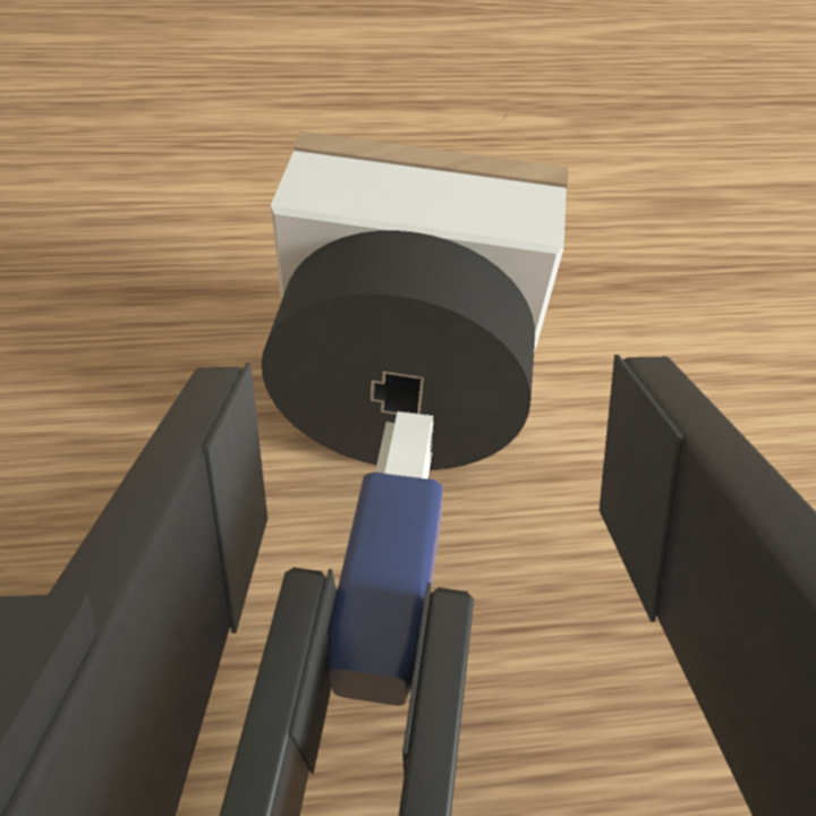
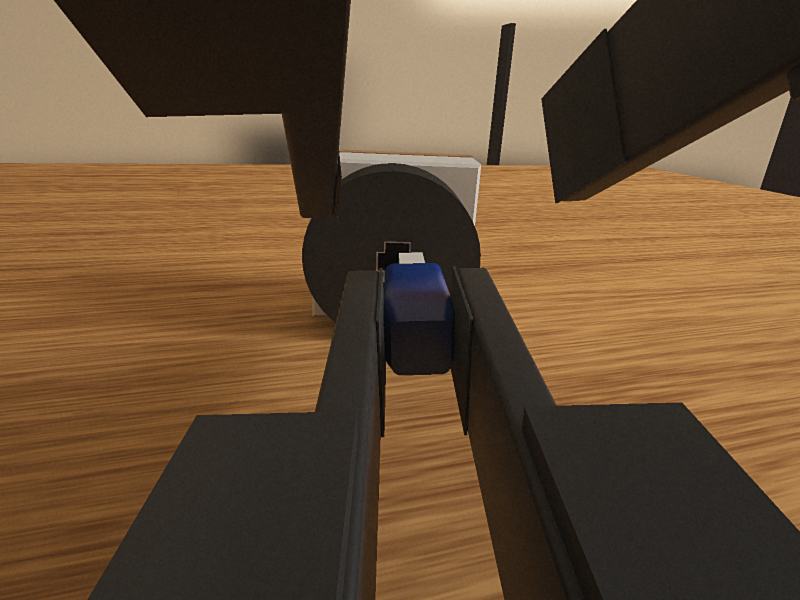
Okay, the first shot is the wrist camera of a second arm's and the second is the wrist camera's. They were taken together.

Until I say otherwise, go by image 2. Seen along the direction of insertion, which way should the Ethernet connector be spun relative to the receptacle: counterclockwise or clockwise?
It should be spun clockwise.
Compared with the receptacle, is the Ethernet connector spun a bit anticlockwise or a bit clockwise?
anticlockwise
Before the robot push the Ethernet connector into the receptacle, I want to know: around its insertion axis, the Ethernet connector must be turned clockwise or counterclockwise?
Clockwise
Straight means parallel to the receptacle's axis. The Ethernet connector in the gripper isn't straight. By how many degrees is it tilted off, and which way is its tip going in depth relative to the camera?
3°, tip away from the camera
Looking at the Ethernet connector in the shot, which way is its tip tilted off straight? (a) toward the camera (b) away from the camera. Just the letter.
b
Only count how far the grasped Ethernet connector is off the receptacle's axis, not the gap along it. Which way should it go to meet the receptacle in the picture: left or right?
Left
